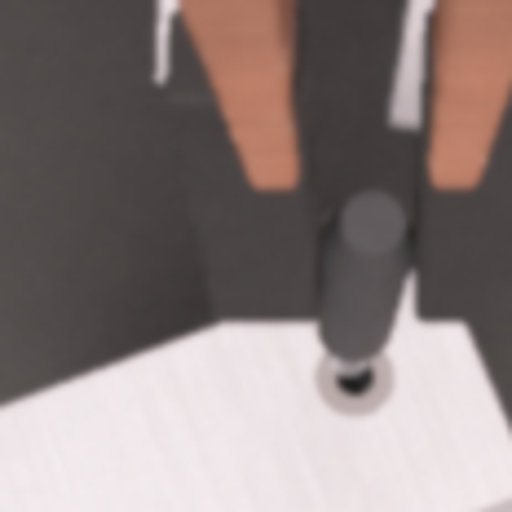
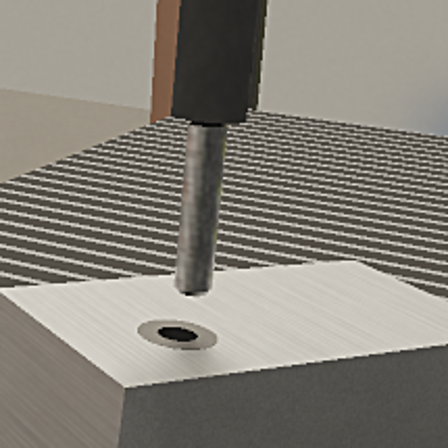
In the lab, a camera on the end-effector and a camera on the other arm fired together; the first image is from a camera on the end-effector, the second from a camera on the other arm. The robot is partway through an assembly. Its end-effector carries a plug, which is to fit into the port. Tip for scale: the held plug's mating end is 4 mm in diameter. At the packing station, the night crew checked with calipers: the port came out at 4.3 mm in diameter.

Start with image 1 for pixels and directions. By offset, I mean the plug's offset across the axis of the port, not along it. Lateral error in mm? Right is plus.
-0.8 mm
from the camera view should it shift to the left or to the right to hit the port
to the right
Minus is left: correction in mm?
0.8 mm
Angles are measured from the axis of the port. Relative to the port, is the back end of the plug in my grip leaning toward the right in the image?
Yes
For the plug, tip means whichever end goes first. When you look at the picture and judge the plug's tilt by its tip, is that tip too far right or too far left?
The tip is too far left.
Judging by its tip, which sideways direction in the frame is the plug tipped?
Left
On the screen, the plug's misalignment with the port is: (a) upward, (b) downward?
(a) upward
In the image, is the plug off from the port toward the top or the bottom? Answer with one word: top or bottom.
top
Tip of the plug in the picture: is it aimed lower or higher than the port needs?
higher
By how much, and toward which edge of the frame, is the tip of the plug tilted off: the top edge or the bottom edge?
5° toward the top edge
